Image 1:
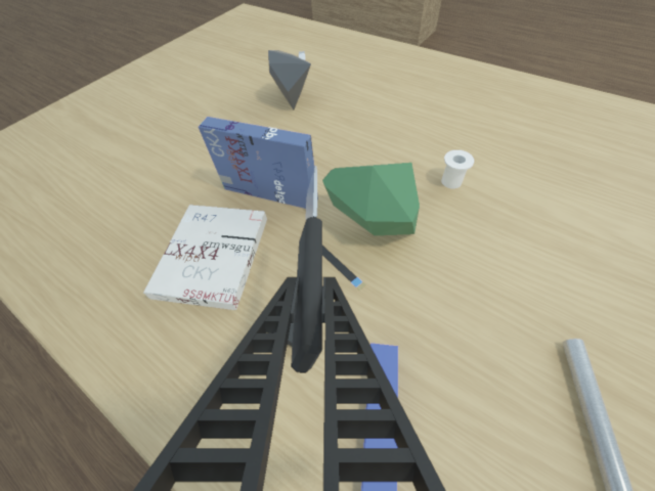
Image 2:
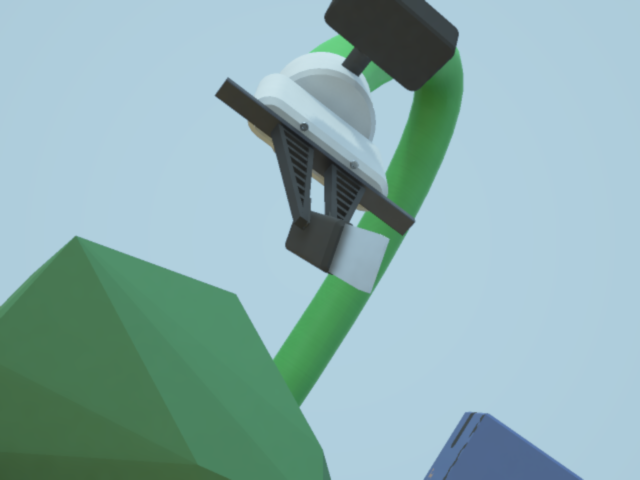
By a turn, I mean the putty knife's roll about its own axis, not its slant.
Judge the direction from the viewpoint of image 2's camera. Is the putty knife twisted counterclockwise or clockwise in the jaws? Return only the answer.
counterclockwise
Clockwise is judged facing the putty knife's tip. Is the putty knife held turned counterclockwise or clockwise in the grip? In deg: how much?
16° counterclockwise
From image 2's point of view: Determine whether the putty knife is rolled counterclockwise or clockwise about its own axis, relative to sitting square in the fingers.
counterclockwise
